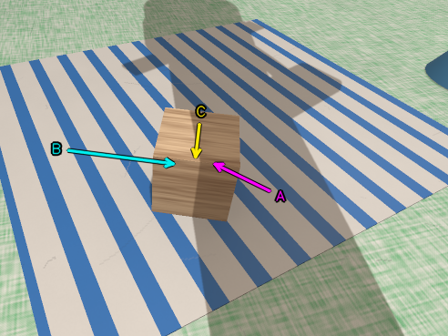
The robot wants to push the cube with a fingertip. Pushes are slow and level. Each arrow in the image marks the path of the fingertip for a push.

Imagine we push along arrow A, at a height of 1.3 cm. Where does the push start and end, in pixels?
From (269, 190) to (215, 164)

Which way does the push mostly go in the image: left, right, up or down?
left

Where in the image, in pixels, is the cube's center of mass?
(195, 163)

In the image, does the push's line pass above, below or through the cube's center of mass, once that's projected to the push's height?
Above it

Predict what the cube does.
It slides, and turns counterclockwise by about 20° (seen from above).
